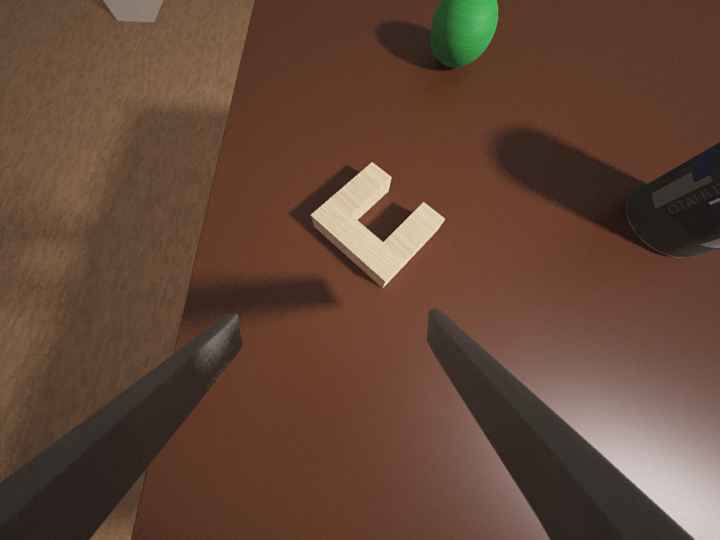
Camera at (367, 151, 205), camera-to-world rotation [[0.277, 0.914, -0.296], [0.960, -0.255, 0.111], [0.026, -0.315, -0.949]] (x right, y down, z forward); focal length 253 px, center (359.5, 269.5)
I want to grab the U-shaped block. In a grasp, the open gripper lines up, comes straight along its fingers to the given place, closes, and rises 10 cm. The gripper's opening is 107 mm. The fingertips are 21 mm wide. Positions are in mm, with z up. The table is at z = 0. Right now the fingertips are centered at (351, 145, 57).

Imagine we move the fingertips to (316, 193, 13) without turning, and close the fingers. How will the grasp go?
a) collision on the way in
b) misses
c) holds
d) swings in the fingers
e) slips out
e

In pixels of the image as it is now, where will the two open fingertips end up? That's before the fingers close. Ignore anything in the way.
(318, 275) and (451, 272)

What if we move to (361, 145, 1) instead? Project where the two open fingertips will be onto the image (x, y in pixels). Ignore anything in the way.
(273, 349) and (411, 345)

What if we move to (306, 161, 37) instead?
(266, 263) and (418, 260)
